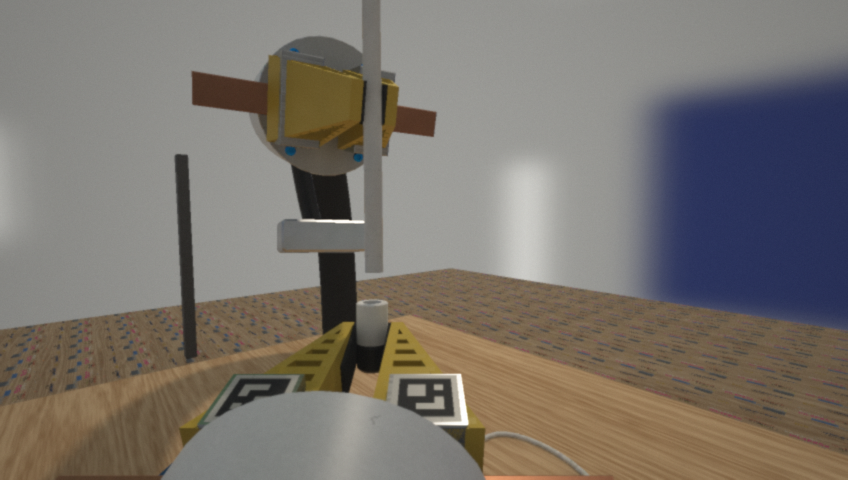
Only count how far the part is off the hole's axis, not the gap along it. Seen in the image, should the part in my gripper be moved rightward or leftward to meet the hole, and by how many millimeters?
Leftward, 0.7 mm
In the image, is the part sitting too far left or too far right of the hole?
Right
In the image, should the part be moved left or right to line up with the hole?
Left
